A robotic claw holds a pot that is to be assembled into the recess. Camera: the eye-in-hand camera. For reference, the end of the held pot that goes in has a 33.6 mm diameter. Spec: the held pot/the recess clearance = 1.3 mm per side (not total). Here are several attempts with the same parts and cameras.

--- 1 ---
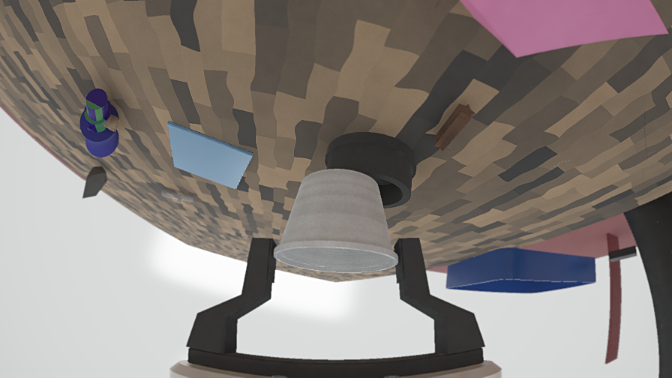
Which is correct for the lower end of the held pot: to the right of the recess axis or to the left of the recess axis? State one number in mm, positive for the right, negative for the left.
-12.7
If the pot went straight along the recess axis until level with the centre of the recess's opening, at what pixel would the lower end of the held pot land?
x=342, y=173
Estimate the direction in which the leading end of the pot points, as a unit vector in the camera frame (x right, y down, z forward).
[0.06, -0.89, 0.45]
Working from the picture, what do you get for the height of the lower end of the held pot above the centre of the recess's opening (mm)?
7.7

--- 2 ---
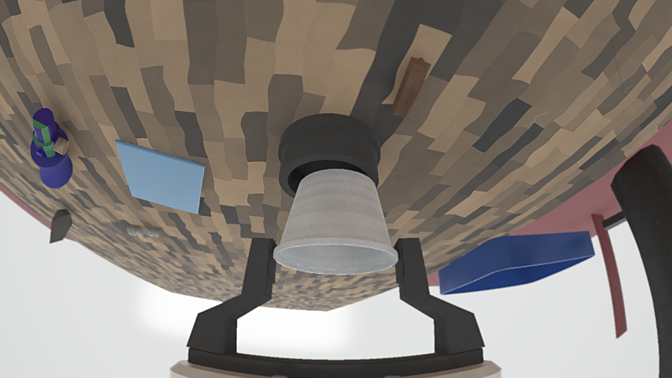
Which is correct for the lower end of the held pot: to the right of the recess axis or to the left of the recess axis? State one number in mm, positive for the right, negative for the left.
3.9
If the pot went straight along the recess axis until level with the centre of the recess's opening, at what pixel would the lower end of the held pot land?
x=337, y=184
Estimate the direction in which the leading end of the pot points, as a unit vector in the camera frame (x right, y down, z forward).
[0.03, -0.87, 0.49]
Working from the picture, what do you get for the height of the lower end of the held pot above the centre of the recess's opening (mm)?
2.8

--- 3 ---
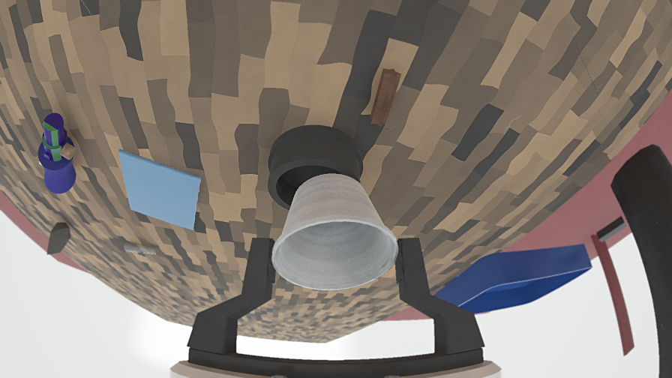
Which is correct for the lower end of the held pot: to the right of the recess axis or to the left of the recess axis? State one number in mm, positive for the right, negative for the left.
7.7
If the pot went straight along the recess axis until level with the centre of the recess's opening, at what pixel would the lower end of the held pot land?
x=330, y=191
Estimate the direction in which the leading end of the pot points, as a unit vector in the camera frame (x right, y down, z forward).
[-0.08, -0.67, 0.74]
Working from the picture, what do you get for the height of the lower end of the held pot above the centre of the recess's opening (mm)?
5.9

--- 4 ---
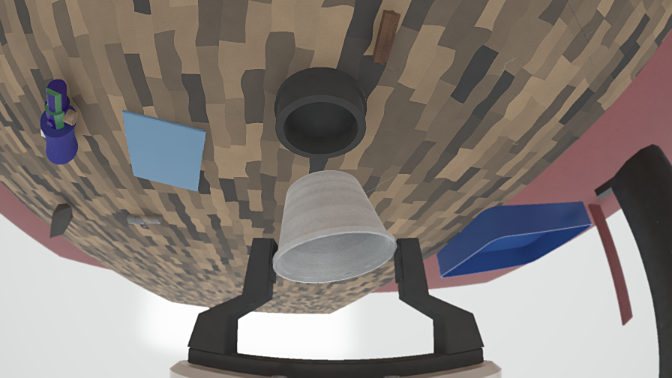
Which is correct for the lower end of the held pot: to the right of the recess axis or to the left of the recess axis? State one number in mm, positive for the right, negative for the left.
0.9
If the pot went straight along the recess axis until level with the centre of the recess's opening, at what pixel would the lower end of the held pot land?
x=322, y=143
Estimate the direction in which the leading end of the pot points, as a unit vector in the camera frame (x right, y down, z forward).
[-0.17, -0.79, 0.60]
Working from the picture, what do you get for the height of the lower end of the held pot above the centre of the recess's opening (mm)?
30.5

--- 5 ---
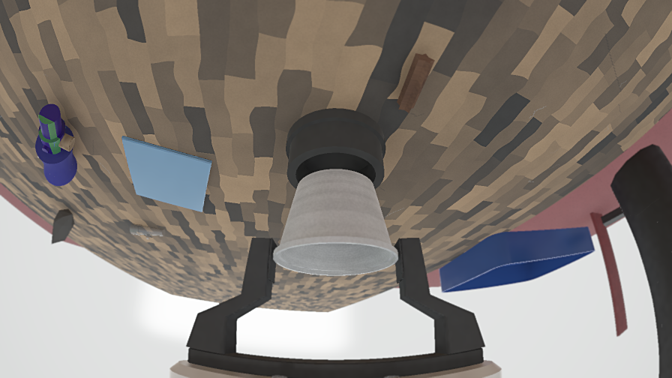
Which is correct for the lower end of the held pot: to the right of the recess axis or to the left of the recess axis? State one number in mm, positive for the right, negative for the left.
0.0
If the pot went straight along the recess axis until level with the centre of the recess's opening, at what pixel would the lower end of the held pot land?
x=335, y=177
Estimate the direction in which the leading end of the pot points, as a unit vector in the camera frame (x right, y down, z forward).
[0.00, -0.86, 0.51]
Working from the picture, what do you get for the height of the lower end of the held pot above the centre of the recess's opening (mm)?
7.0

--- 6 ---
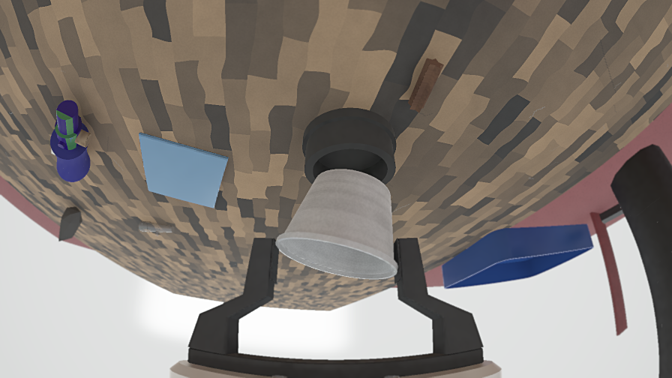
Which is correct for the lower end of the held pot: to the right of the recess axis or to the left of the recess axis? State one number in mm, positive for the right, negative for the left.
0.6
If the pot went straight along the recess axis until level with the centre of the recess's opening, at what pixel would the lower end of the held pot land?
x=351, y=165
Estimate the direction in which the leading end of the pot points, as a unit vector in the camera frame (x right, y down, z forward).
[0.23, -0.85, 0.48]
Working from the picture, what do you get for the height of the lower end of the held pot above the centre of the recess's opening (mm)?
14.0

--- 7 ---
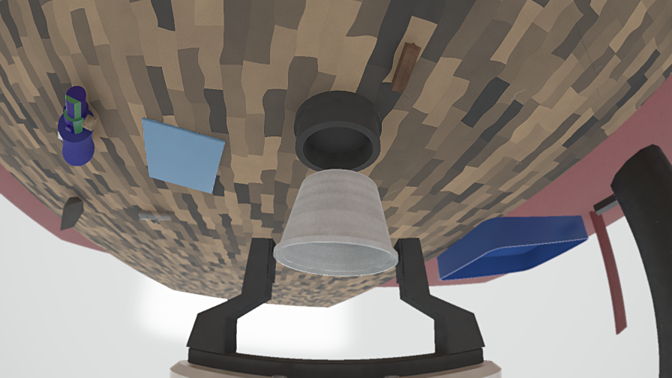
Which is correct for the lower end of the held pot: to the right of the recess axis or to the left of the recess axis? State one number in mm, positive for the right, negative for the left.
0.5
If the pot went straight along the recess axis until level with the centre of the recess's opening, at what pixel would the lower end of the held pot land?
x=338, y=142
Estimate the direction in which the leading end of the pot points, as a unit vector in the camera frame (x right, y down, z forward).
[0.05, -0.86, 0.51]
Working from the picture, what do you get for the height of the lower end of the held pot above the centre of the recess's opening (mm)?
27.4

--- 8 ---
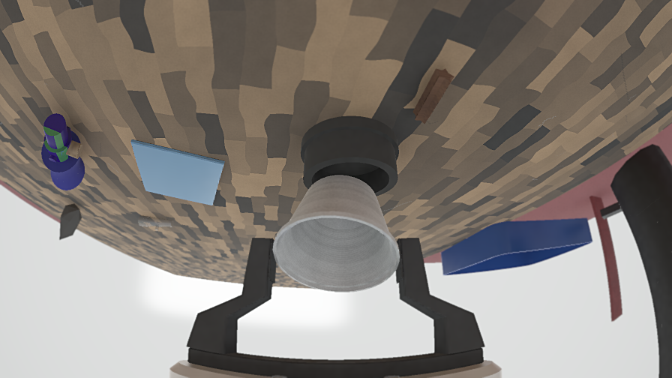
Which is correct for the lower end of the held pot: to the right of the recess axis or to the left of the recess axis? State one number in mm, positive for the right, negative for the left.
-4.6
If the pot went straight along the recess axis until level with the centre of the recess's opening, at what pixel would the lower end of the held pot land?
x=341, y=185
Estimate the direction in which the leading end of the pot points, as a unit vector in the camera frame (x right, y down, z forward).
[0.08, -0.62, 0.78]
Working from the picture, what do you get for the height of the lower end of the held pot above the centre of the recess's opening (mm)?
9.8
